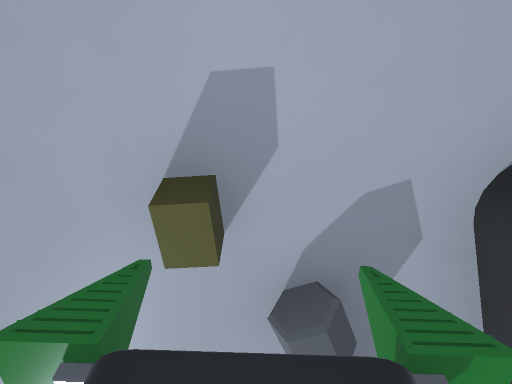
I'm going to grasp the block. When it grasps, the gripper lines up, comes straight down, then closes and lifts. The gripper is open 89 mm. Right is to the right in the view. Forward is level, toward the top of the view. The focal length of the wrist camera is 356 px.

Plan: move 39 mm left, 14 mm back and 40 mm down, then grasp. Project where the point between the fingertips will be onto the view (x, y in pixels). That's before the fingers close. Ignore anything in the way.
(184, 237)

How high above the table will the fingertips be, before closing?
17 mm

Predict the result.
It's held firmly, and lifts cleanly.

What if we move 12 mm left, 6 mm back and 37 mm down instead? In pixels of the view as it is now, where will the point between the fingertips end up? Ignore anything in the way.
(233, 228)

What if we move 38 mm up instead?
(252, 344)

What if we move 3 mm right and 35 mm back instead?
(260, 324)

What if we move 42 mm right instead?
(352, 268)
